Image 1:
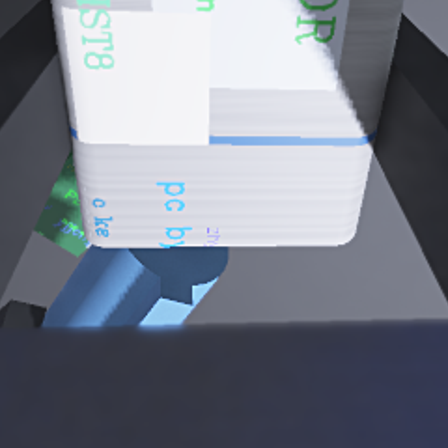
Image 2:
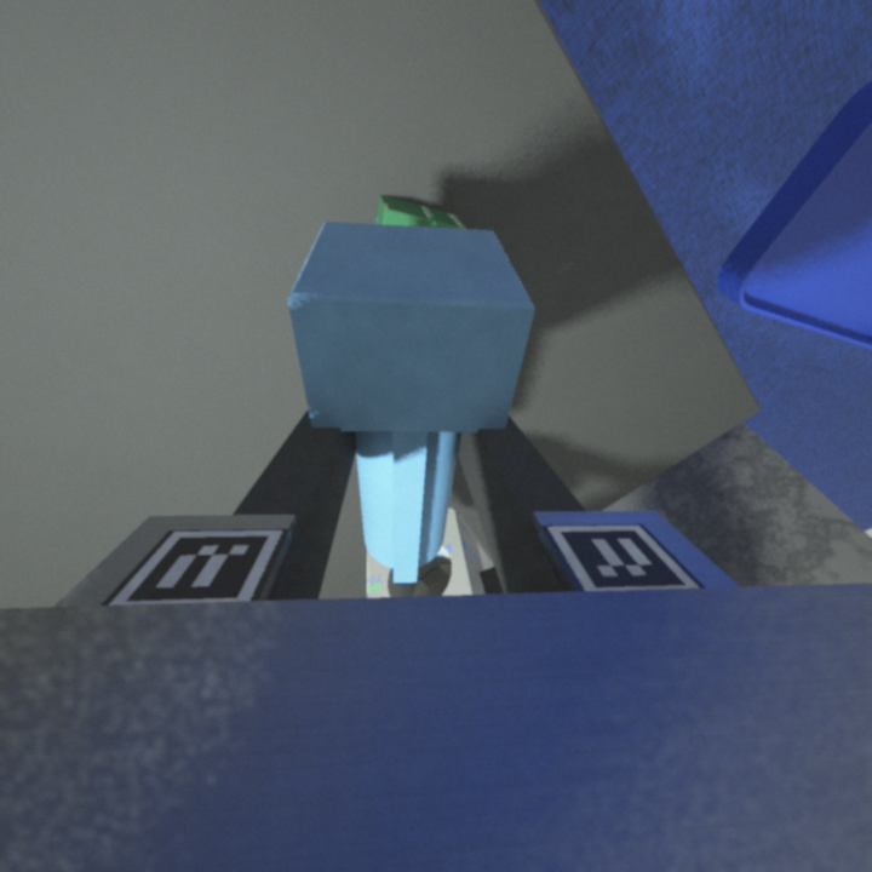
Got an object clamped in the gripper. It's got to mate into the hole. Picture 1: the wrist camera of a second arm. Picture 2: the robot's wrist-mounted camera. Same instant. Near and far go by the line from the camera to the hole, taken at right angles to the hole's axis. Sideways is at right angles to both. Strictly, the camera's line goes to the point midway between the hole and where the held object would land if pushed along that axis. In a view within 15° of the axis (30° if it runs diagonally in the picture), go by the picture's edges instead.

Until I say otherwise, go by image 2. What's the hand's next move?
Swing the object's tail end 23 degrees down in the image and 18 degrees away from the camera, pivoting on its tip. Twist it 5 degrees counterclockwise, as seen from its tail end. Move the object 9.3 mm down in the image and 5.3 mm away from the camera. Then push it straight in.
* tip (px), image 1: [175, 231]
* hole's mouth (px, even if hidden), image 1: [213, 138]
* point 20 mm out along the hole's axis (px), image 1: [212, 192]
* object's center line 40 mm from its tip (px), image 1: [116, 310]
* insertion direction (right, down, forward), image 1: [0.08, -0.83, -0.55]
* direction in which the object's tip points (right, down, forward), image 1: [0.54, -0.74, -0.40]
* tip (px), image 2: [404, 532]
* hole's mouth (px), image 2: [418, 574]
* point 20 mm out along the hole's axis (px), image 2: [401, 557]
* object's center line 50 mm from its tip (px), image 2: [406, 458]
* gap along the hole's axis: 36.5 mm
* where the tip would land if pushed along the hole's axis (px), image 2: [436, 566]
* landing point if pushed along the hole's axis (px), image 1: [173, 136]
